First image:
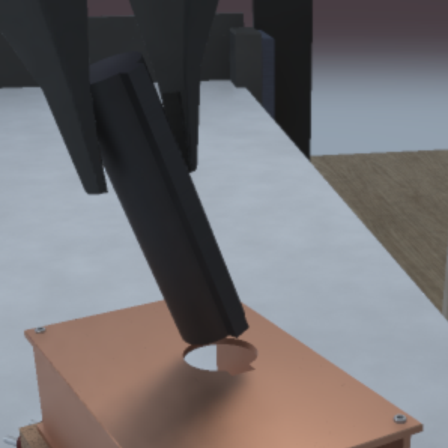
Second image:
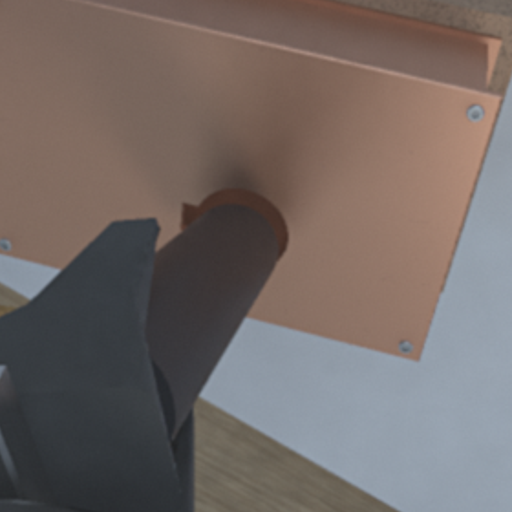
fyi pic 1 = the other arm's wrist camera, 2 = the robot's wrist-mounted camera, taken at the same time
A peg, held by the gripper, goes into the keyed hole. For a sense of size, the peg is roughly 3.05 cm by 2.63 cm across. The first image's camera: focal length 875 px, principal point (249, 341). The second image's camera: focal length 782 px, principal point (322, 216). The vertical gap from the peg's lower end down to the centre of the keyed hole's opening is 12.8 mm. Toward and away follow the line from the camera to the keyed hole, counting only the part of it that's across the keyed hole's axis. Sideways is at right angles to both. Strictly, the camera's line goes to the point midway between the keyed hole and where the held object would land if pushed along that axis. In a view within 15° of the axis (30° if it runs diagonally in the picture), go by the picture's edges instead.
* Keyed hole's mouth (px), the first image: (220, 353)
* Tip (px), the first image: (212, 323)
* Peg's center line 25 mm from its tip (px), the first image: (189, 270)
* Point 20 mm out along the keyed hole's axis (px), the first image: (218, 306)
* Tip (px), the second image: (233, 248)
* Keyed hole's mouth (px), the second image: (241, 231)
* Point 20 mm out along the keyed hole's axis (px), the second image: (221, 268)
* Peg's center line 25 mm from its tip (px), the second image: (212, 272)
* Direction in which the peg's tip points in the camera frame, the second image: [0.10, -0.20, 0.97]
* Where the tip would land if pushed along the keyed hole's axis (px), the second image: (245, 225)
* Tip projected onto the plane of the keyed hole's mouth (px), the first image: (213, 353)
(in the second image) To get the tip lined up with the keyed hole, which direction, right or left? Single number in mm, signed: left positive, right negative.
0
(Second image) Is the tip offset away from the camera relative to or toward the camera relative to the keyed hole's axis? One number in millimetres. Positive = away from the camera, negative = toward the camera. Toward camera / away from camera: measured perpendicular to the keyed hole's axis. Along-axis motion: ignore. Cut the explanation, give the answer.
-3
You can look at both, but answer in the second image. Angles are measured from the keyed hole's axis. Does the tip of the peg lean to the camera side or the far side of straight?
It leans to the far side, by 19°.
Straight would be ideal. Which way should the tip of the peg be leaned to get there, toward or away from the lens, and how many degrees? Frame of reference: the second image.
Toward the lens, 19°
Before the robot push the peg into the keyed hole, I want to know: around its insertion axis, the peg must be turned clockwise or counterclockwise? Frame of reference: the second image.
Clockwise
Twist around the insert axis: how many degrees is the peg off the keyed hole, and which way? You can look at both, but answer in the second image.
15°, counterclockwise
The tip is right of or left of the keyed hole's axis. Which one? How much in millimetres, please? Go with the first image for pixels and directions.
3 mm left
